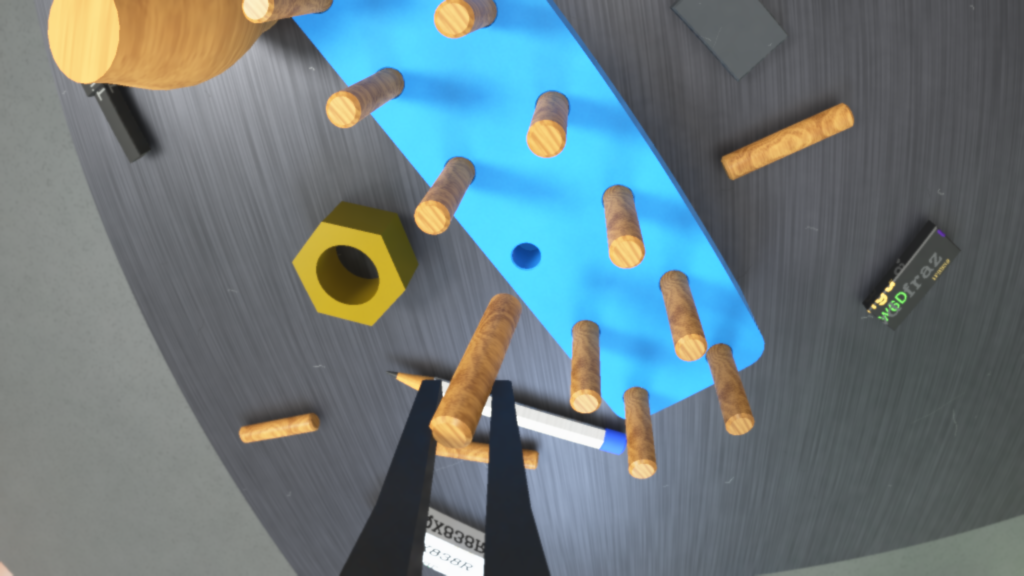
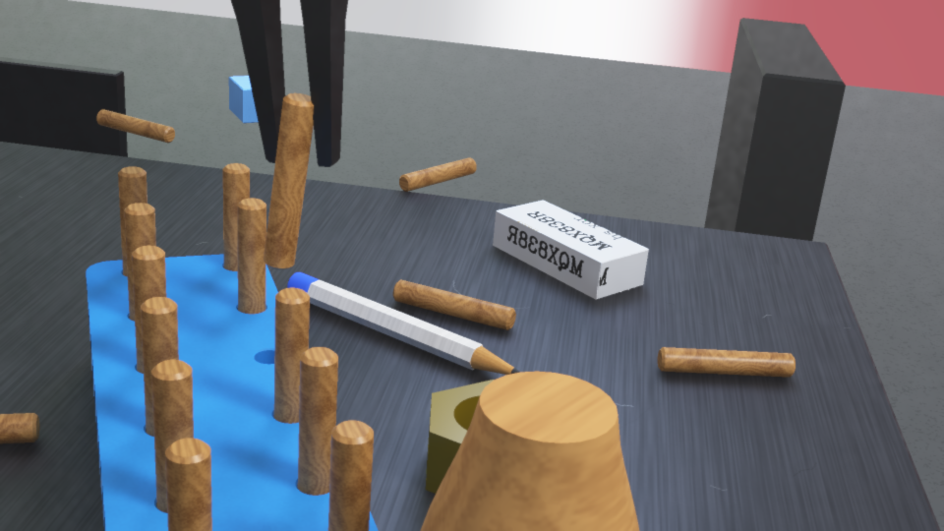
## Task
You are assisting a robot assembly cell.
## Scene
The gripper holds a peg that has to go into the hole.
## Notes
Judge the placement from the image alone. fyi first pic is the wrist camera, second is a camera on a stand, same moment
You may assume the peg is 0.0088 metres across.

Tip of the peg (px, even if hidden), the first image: (506, 306)
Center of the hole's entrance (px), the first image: (526, 256)
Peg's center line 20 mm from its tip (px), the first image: (487, 349)
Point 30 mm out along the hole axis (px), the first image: (517, 307)
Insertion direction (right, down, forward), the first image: [0.10, -0.49, 0.87]
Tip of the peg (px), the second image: (278, 264)
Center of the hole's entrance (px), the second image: (269, 356)
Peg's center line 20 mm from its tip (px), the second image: (287, 200)
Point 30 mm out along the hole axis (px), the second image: (270, 263)
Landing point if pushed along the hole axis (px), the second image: (277, 358)
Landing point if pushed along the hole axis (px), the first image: (517, 255)

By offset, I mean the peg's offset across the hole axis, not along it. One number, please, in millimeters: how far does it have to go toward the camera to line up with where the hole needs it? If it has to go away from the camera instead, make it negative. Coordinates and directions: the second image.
-1.6 mm

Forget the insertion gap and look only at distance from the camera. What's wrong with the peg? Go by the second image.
Too close to the camera.

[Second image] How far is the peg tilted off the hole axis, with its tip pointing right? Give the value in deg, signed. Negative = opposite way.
-6

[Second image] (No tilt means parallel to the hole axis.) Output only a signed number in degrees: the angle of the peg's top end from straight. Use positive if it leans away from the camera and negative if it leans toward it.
-3

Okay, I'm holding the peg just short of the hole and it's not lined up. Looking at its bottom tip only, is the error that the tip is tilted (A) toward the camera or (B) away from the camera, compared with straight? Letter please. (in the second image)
B

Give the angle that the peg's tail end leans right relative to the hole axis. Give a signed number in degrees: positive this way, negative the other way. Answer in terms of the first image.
-6

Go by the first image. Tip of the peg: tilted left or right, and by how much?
Right by 6°

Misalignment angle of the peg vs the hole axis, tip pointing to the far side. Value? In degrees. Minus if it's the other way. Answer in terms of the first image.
-1
